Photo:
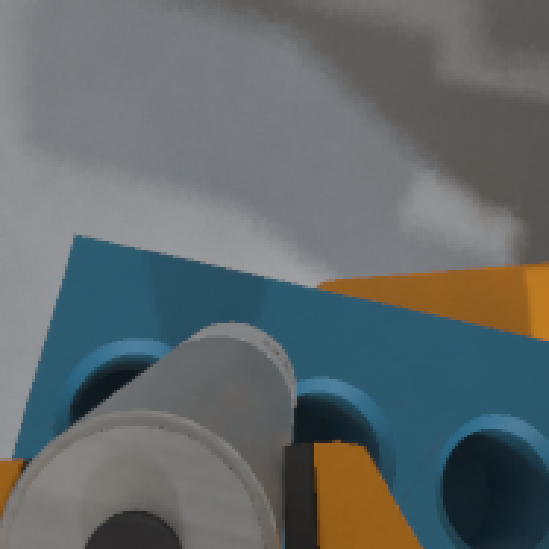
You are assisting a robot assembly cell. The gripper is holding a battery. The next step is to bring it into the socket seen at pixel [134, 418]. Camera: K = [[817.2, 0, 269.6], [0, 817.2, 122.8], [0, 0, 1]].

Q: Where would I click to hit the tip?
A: (230, 388)

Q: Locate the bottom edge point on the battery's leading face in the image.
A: (231, 456)

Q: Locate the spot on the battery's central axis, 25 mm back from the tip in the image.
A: (210, 426)

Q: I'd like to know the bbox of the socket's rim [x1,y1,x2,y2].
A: [68, 352, 198, 488]

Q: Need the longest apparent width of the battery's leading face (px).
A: 134

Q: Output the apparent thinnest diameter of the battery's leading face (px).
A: 128

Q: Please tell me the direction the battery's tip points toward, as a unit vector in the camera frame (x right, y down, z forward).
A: [0.05, 0.15, 0.99]

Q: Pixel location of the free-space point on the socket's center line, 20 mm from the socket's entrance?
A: (142, 410)

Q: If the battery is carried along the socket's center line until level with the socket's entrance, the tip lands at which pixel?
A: (221, 393)

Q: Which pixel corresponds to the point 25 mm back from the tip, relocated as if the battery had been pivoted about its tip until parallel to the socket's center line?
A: (265, 369)

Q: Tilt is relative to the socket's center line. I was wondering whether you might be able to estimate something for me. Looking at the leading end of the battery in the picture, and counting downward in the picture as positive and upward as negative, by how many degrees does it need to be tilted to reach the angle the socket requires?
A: +14°

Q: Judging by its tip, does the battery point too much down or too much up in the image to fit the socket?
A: up

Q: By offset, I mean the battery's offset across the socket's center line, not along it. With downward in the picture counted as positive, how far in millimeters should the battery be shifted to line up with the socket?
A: +4 mm

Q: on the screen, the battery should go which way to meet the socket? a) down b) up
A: a
